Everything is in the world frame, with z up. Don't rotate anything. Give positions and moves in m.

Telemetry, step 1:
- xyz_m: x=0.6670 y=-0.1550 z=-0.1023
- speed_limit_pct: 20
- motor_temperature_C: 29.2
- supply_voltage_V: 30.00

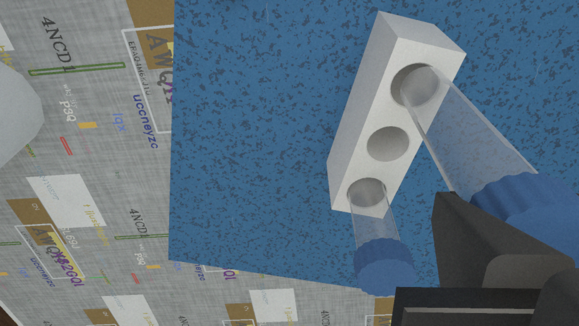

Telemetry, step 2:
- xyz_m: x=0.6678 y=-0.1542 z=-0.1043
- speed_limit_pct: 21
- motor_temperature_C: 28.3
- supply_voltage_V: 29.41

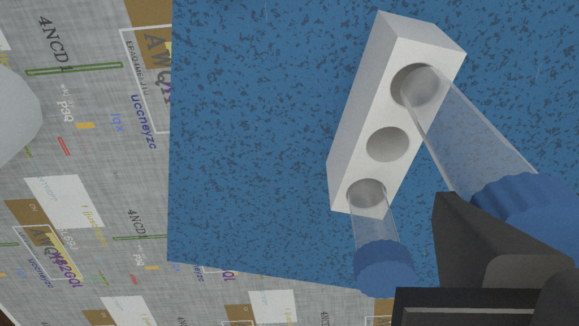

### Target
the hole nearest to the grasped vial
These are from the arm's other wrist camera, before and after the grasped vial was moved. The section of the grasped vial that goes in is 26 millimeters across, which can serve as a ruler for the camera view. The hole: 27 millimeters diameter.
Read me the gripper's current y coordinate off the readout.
-0.1542 m

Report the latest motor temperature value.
28.3 C

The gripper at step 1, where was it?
x=0.6670 y=-0.1550 z=-0.1023

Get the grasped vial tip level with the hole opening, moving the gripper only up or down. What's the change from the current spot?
x=0.0000 y=0.0000 z=-0.0012

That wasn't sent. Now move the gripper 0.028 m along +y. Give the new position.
x=0.6678 y=-0.1262 z=-0.1043
